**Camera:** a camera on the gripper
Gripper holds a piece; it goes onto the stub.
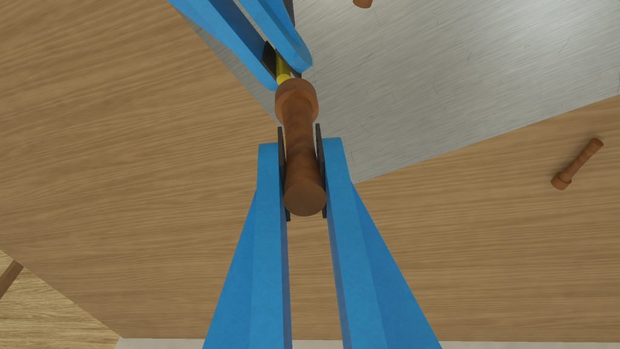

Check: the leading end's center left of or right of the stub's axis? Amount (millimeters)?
4 mm right
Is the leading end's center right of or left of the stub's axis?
right
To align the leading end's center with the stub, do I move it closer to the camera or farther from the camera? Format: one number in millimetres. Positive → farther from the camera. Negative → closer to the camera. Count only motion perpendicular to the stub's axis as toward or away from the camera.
0
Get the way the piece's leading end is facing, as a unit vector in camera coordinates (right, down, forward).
[-0.06, -0.56, 0.83]
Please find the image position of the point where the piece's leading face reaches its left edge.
(274, 98)
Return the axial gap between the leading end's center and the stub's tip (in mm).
11
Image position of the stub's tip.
(283, 80)
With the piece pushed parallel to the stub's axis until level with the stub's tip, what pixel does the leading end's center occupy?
(294, 79)
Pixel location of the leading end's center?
(295, 97)
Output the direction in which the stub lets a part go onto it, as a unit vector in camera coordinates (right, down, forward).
[-0.07, -0.70, 0.71]
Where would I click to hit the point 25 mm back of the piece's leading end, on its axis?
(299, 133)
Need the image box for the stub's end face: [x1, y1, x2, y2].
[276, 73, 291, 86]
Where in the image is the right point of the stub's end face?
(291, 79)
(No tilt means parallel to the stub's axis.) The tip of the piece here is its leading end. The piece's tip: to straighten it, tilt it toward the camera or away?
Toward, by 10°.
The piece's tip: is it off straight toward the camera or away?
Away, by 10°.
